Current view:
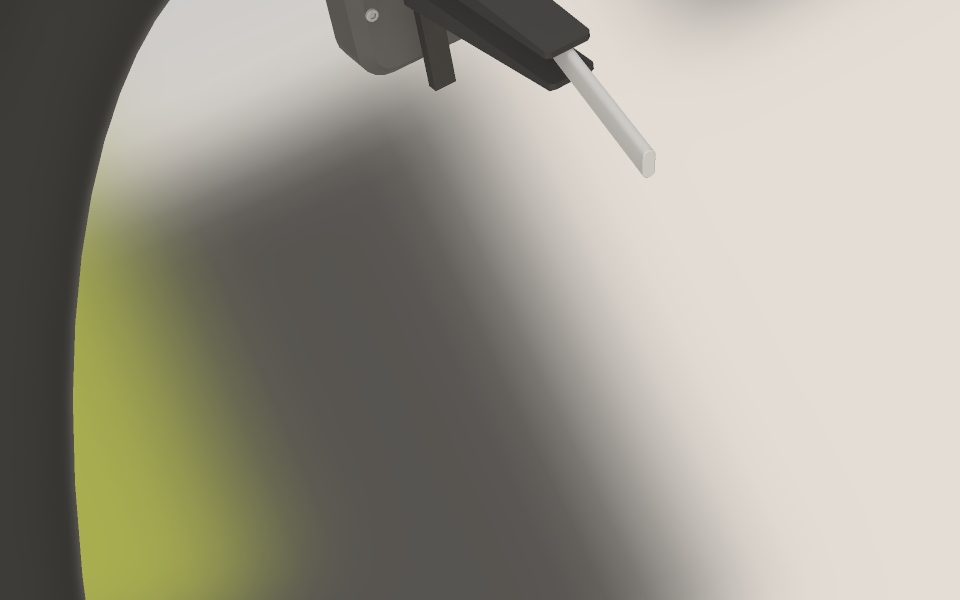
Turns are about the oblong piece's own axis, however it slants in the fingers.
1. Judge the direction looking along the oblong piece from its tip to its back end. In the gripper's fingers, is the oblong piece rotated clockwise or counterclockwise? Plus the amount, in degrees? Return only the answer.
clockwise, 6 degrees
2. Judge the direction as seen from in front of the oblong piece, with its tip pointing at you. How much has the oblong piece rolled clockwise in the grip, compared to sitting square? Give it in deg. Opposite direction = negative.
+6
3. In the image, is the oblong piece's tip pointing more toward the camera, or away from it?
toward
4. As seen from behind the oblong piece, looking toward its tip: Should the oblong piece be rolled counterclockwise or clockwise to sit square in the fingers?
clockwise
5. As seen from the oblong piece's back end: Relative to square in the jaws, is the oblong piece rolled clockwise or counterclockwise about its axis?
counterclockwise
